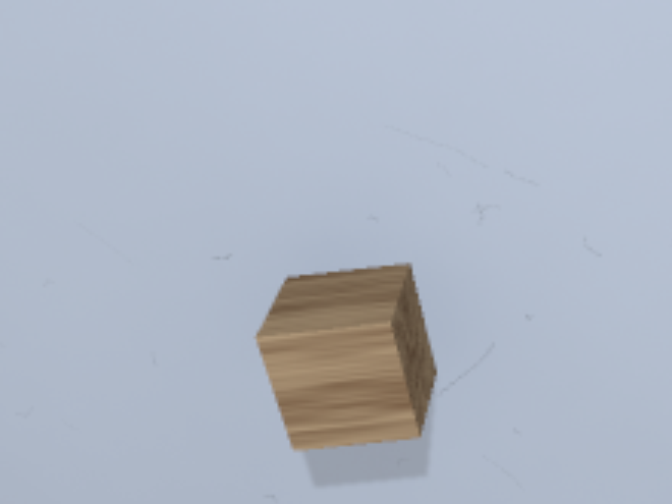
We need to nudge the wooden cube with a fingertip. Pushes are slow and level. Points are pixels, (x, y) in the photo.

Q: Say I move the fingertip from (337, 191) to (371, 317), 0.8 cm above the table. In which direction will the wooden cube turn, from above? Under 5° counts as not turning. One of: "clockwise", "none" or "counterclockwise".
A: clockwise
